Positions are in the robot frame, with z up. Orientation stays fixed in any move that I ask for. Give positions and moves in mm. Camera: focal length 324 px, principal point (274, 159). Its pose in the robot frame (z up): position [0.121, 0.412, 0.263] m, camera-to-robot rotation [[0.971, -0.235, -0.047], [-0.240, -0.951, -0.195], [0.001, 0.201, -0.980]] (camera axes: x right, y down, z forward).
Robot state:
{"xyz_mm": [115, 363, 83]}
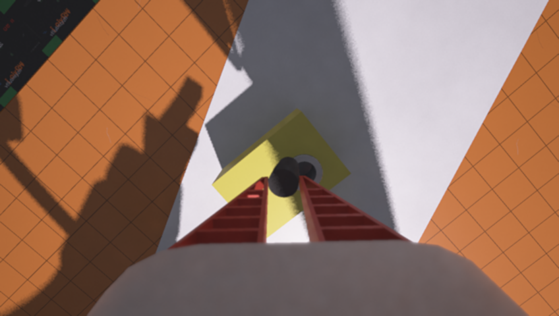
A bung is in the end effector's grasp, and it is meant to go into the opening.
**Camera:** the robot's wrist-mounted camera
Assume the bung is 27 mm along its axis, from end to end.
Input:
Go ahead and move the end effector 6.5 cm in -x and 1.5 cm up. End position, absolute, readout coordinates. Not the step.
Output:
[50, 363, 98]
